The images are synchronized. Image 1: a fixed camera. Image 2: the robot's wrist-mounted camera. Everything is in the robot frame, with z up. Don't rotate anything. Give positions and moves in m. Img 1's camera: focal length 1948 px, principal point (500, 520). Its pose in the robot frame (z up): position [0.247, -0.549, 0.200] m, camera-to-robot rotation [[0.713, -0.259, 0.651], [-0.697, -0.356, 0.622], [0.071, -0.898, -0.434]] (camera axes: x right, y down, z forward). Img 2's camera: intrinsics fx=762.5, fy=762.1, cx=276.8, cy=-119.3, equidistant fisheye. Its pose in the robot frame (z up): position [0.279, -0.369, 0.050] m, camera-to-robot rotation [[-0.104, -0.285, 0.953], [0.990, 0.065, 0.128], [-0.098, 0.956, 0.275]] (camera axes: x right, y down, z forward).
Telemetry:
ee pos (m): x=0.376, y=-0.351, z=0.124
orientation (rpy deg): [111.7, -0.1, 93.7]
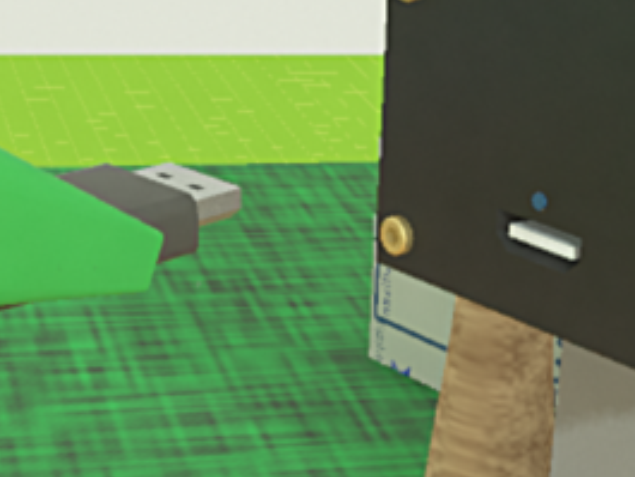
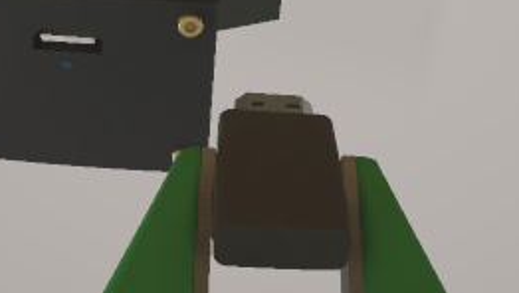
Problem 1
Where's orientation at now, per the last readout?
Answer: [111.7, -0.1, 93.7]
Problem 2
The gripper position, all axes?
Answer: x=0.376, y=-0.351, z=0.124
